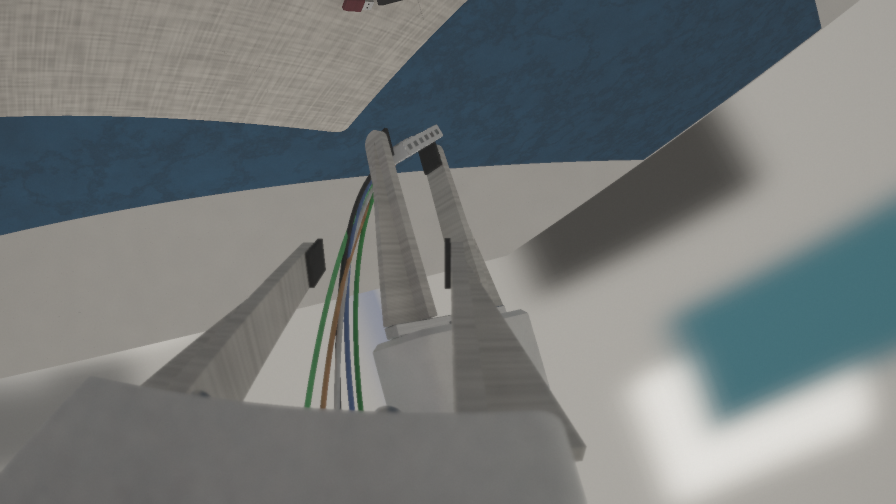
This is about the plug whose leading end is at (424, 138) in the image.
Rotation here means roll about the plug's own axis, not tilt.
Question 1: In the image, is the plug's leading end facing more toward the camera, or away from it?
toward
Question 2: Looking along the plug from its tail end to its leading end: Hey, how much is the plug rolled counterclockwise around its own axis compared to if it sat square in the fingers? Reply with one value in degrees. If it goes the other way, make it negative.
-30
